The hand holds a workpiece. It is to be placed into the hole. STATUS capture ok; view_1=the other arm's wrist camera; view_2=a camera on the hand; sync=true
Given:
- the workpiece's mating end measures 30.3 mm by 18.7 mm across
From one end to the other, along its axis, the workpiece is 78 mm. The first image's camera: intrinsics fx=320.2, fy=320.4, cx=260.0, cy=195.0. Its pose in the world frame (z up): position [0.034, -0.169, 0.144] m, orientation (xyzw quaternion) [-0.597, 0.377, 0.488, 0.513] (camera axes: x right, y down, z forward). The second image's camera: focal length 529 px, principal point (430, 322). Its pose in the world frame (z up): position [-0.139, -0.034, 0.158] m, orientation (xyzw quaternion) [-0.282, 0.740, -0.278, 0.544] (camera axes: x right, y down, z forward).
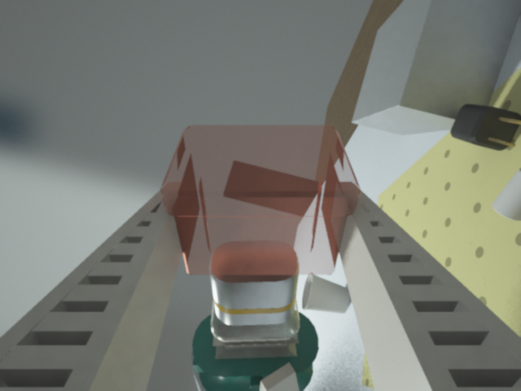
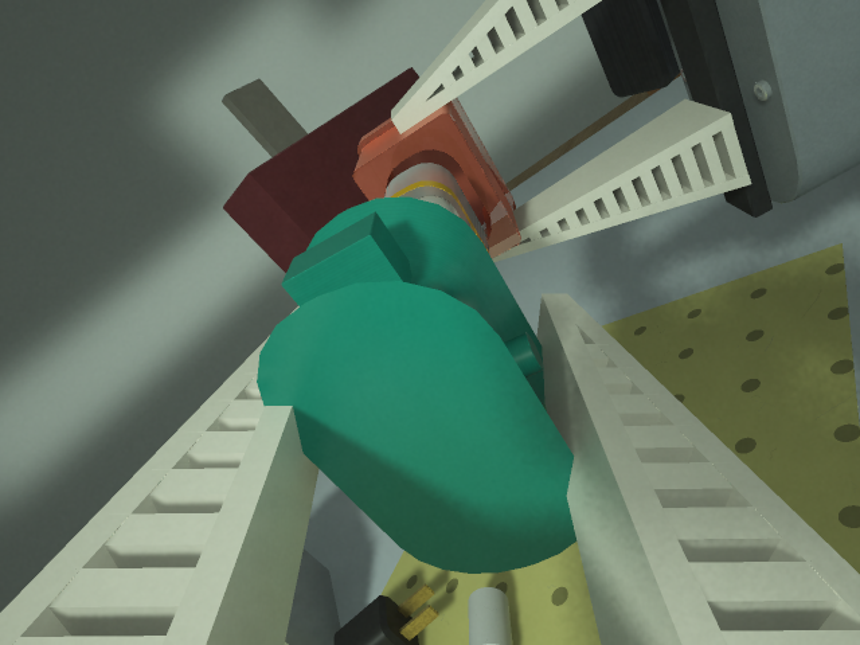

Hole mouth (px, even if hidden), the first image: (260, 236)
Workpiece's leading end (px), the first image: (254, 260)
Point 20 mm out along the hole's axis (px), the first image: (260, 275)
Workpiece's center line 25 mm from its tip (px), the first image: (255, 302)
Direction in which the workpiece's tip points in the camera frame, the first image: [0.00, -0.78, -0.63]
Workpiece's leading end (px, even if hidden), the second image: (436, 220)
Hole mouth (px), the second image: (440, 209)
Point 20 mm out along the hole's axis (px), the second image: (441, 241)
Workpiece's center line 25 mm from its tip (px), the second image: (437, 266)
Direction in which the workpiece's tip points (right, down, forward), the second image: [0.00, -0.56, 0.83]
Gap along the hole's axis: 11 mm
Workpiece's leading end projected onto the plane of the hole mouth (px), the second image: (436, 203)
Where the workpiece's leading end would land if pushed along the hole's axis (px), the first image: (253, 236)
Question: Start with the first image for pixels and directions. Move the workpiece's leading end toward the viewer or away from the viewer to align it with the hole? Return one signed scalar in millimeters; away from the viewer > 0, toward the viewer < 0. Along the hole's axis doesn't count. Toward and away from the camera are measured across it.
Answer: 0
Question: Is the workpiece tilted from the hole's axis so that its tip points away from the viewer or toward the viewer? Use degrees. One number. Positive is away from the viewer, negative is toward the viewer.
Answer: 0
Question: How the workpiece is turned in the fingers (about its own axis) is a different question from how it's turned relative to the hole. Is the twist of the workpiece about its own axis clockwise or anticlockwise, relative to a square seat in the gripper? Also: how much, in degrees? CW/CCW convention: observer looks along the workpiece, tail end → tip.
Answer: 29° anticlockwise
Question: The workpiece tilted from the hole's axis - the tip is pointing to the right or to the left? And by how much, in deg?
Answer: 0°
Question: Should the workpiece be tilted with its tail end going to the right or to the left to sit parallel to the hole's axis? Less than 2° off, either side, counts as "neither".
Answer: neither
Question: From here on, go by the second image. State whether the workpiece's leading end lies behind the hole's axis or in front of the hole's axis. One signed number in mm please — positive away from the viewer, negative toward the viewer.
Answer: -2
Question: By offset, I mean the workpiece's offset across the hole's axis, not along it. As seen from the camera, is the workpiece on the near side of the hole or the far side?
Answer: near
